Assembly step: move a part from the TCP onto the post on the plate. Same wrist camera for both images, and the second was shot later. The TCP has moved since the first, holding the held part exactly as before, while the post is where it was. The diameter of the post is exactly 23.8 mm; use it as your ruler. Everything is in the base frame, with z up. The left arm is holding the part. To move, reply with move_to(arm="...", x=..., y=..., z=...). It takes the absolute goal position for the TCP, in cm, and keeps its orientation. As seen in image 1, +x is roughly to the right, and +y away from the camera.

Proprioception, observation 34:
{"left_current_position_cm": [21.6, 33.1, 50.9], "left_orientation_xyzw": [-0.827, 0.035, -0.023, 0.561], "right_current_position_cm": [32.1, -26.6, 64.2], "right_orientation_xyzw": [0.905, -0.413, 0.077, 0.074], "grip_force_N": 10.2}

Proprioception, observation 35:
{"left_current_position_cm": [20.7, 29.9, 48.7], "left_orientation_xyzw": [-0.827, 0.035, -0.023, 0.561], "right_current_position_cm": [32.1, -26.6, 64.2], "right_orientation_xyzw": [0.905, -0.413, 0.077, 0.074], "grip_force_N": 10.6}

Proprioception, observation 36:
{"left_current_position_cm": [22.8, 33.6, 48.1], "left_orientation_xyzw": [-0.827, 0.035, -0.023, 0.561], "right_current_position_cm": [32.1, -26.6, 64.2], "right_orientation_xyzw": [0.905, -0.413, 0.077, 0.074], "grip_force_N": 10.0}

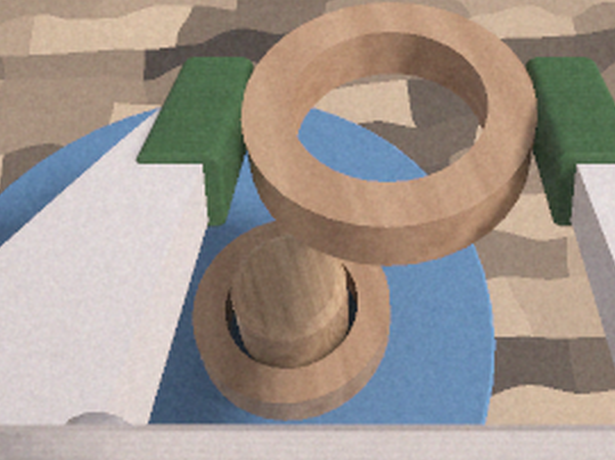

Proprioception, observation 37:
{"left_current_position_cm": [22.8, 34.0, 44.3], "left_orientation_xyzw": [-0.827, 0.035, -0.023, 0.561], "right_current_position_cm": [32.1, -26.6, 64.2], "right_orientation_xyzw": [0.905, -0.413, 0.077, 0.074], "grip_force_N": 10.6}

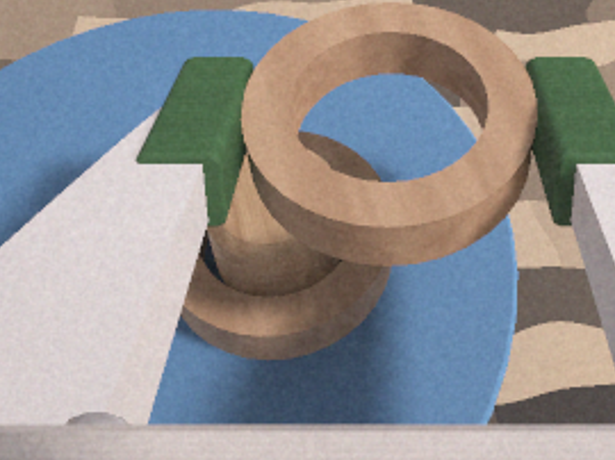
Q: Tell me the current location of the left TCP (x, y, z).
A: [22.8, 34.0, 44.3]
